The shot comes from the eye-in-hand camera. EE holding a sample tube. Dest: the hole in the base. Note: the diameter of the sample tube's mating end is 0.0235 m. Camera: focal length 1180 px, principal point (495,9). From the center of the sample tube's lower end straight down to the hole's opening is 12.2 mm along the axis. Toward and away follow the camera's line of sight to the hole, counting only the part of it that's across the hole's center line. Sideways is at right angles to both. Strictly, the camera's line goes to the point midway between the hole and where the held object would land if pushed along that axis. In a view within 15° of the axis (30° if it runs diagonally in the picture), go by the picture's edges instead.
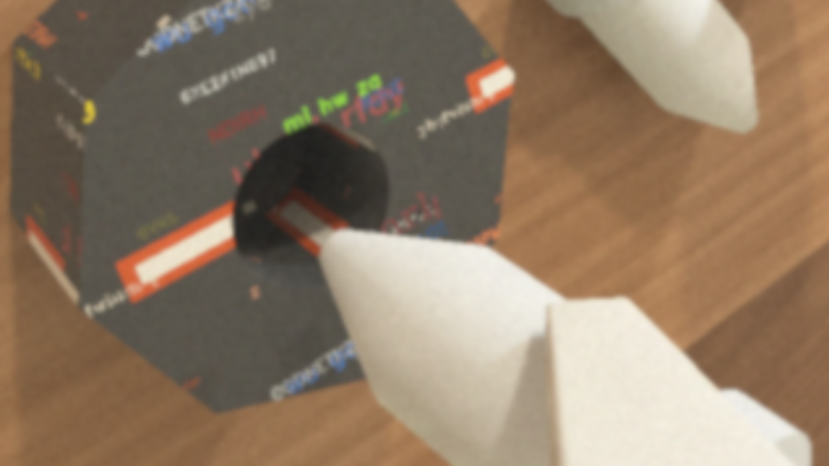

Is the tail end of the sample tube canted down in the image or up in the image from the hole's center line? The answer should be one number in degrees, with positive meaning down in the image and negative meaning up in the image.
0

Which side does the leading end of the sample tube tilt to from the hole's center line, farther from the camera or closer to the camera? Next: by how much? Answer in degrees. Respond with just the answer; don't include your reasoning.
17° closer

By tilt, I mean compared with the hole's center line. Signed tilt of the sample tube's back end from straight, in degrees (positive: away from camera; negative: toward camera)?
+17°

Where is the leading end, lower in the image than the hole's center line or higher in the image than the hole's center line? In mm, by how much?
2.8 mm lower

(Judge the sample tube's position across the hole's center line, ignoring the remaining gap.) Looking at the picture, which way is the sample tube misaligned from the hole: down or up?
Down

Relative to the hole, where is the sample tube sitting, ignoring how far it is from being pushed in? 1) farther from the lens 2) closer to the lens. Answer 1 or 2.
2
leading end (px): (336,249)
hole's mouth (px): (313,206)
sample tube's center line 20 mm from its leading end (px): (435,324)
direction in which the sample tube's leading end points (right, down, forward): [-0.71, -0.36, 0.61]
